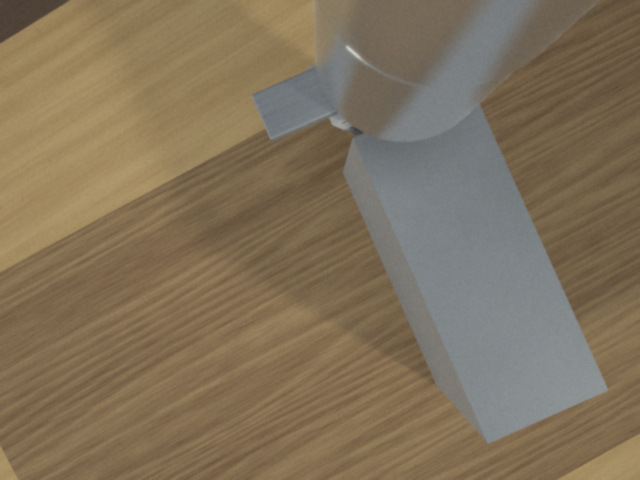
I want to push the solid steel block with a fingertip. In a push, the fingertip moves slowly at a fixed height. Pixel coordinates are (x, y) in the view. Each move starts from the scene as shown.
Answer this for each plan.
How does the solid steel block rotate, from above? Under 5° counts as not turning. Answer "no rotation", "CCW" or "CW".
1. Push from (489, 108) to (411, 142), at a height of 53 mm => CCW
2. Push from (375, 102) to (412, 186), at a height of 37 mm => no rotation
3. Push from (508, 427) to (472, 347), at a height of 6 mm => no rotation
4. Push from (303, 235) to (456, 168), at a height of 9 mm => CW
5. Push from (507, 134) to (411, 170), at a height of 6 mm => CCW
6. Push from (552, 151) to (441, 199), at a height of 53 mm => CCW
